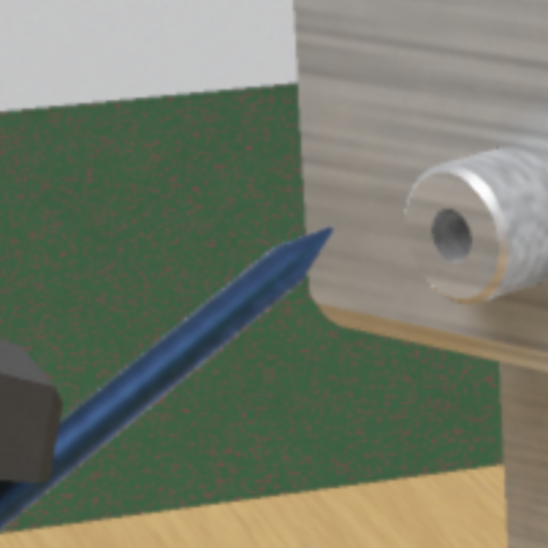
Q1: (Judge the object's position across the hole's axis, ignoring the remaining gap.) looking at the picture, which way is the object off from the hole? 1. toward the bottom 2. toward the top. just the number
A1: 2
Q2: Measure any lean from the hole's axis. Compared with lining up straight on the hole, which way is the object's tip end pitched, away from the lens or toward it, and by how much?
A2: Toward the lens, 7°
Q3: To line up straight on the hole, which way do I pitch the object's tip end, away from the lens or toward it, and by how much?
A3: Away from the lens, 7°
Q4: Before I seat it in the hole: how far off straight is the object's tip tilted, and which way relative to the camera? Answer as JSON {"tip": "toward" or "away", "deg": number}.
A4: {"tip": "toward", "deg": 7}
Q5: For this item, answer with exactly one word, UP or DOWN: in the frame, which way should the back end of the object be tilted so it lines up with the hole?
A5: UP
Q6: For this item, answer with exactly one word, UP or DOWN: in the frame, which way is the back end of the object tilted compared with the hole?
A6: DOWN
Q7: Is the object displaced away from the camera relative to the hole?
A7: No
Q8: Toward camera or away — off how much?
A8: 2.6 mm toward the camera.
